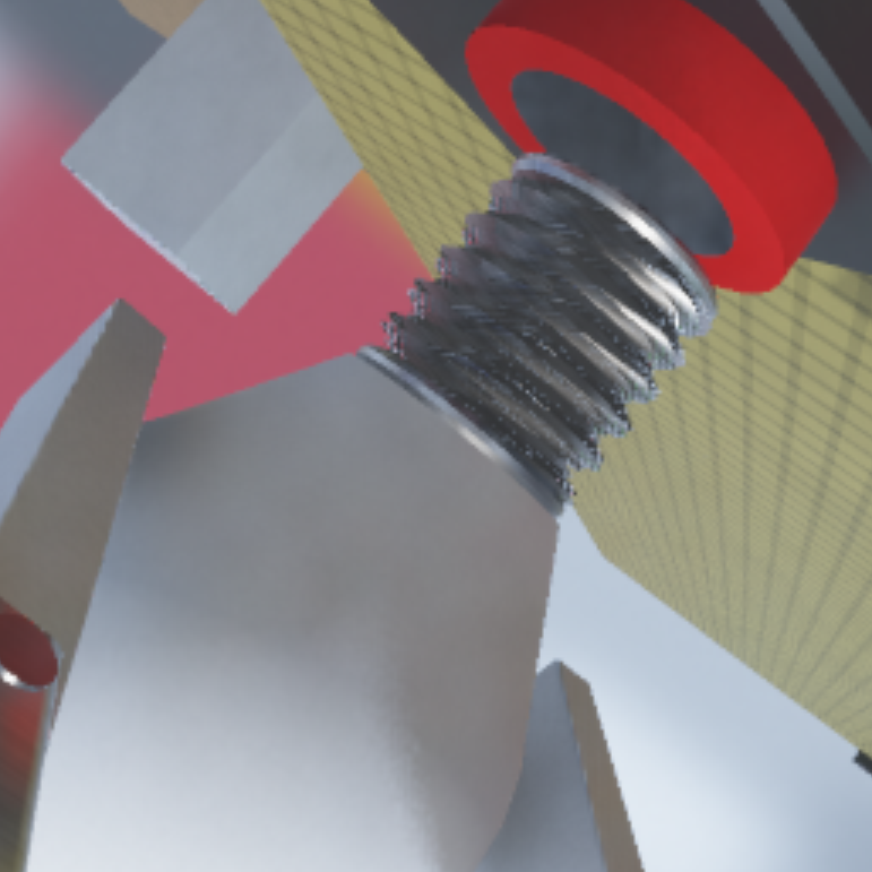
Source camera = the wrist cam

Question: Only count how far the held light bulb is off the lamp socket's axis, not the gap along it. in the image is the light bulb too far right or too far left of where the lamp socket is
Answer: too far right
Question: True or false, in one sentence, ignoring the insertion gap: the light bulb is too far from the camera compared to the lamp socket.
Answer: True, it is too far from the camera.
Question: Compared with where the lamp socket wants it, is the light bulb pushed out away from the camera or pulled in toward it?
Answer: Pushed out
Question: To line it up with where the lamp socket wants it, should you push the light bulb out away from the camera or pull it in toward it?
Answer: Pull in
